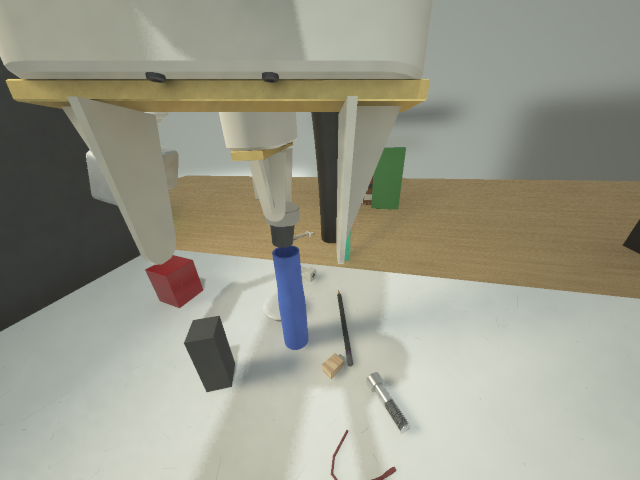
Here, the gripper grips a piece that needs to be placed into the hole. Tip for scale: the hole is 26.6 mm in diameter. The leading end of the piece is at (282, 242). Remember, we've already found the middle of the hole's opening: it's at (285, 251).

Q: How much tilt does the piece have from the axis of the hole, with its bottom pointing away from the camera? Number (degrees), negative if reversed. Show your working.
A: If it were straight, the piece would be seen about 63° from end-on
It's seen about 62° from end-on
Its top leans 63 - 62 = 1° nearer to the camera, so its bottom points further from the camera
So: 1

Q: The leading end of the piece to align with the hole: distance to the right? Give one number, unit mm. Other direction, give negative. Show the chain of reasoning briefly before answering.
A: Bottom at (282, 242), hole at (285, 251)
Gap along the axis ≈ 12.0 mm
Pushed straight in, it lands at (283, 251)
Its miss has a component of 1.9 px to the left
Scale that way ≈ 0.88 px/mm
Offset = 1.9 / 0.88 = 2.2 mm
So: 2.2

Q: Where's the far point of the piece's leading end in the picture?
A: (282, 237)

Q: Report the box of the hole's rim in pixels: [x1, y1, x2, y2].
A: [274, 246, 297, 257]

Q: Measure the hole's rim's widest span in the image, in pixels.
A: 23 px

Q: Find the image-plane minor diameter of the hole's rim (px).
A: 11 px

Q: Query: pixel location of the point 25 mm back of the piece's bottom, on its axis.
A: (282, 222)

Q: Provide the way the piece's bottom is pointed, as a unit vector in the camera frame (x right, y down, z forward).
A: [-0.06, 0.89, 0.46]

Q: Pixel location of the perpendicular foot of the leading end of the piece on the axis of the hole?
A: (284, 242)
